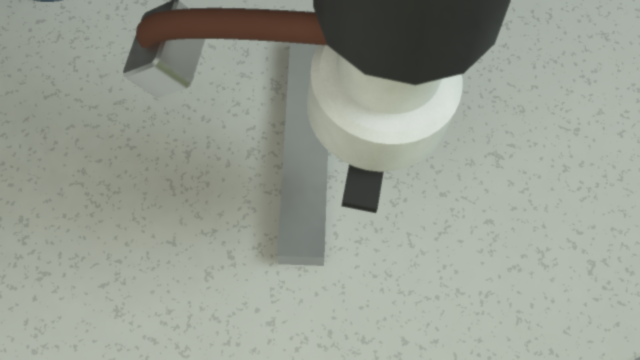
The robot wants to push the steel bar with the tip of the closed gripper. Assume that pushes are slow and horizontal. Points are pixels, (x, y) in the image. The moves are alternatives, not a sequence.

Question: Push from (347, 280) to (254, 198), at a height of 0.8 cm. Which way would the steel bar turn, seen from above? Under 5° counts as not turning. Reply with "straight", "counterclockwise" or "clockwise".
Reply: clockwise

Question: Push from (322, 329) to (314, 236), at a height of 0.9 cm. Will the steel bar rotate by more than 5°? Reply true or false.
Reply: false

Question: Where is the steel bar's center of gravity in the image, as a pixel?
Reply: (306, 143)

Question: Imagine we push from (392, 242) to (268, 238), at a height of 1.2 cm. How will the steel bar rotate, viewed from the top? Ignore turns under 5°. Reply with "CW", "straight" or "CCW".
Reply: CW

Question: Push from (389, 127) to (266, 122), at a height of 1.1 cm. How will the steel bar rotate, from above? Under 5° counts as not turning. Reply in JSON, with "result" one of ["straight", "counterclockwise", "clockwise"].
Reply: {"result": "counterclockwise"}

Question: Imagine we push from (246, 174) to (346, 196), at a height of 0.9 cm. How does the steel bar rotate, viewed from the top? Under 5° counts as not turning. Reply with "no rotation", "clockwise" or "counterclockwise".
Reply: counterclockwise

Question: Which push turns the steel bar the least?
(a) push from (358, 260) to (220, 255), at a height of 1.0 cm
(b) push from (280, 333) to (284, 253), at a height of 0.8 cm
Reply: (b)

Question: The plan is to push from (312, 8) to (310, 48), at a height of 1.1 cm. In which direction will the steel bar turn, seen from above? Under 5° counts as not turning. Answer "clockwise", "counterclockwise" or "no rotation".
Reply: no rotation

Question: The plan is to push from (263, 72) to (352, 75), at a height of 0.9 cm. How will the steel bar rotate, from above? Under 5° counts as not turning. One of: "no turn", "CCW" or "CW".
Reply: CW

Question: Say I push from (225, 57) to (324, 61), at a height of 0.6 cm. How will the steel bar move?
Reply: It slides, and turns clockwise by about 15° (seen from above).

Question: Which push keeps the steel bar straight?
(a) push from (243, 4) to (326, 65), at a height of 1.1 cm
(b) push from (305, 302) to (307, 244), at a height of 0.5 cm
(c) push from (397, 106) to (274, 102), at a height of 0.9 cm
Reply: (b)

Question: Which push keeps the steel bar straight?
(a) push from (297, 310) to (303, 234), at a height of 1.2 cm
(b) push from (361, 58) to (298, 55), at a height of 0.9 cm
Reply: (a)
